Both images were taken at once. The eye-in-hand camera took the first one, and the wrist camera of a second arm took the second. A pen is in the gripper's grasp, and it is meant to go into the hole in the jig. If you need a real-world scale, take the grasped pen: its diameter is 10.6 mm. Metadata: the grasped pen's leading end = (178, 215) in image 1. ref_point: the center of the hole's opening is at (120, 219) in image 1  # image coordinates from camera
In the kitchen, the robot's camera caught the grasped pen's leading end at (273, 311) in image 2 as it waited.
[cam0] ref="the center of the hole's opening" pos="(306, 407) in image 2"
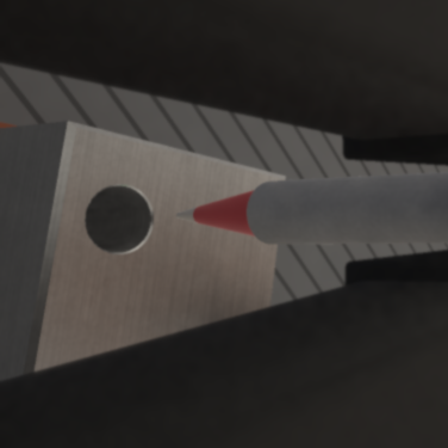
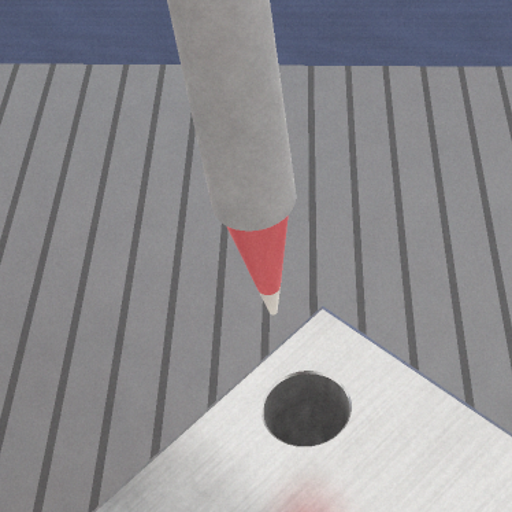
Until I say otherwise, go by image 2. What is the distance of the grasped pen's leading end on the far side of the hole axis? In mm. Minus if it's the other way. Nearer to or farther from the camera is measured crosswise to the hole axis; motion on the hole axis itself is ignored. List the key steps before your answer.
Image 2: leading end at (273, 311), hole at (306, 407)
Image 1: leading end at (178, 215), hole at (120, 219)
Let g be the gap along the axis, d the offset away from image 2's camera, and s the offset to the right in image 2
s ≈ -2.4 mm
In image 2 it looks 13.6 mm out along the axis: 0.56 g + 0.83 d + 0.01 s = 13.6
In image 1 it looks 8.7 mm out along the axis: 0.57 g - 0.55 d + 0.62 s = 8.7
Solving: g = 20.4 mm, d = 2.6 mm
Final answer: +2.6
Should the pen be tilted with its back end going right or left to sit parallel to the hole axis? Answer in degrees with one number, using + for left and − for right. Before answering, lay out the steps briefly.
Leading end at (273, 311)
30 mm back along its center line: (245, 154)
If it were straight, that would be at (245, 154)
The difference has a component of 0.0 px right
At about 8.43 px/mm, that's 0.0 / 8.43 = 0.0 mm
Its back end leans asin(0.0 / 30) = 0° that way
Final answer: 0
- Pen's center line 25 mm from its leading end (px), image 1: (285, 212)
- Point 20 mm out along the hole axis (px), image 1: (194, 217)
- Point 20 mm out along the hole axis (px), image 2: (293, 325)
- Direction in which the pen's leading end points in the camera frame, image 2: [0.14, 0.65, 0.75]
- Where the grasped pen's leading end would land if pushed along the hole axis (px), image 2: (288, 396)
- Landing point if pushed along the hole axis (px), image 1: (102, 217)
